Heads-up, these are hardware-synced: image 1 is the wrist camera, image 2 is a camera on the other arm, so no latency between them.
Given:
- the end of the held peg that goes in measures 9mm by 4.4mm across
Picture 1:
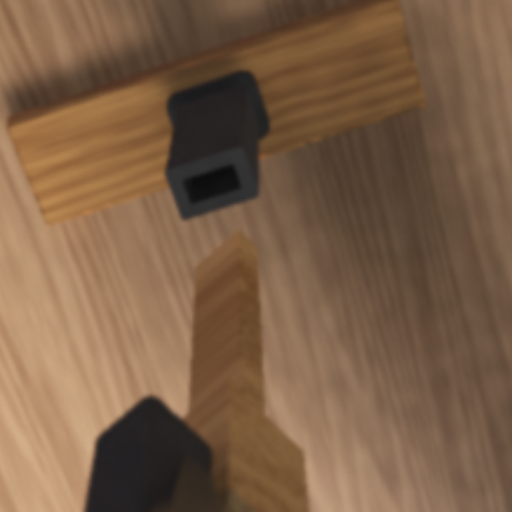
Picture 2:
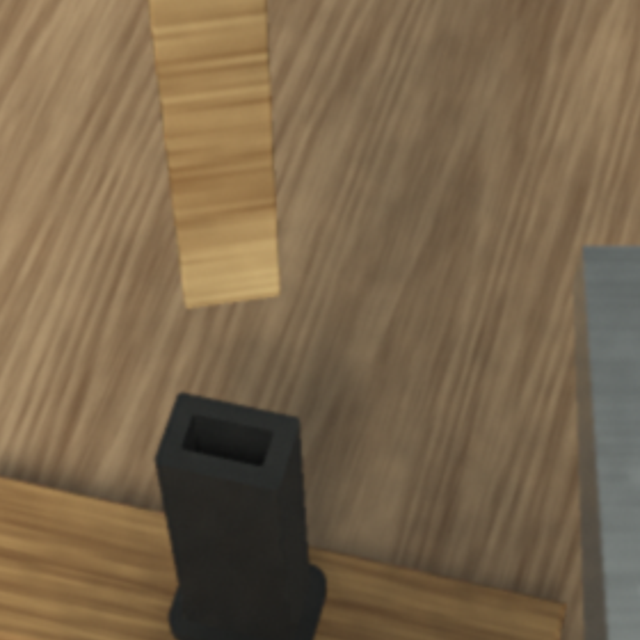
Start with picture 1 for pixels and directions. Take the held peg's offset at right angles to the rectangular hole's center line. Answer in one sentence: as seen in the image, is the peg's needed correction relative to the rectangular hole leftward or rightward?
Its needed correction is leftward.

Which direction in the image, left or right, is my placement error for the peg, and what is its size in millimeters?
Right, 3 mm

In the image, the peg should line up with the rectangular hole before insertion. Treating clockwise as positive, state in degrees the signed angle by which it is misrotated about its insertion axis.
-24°
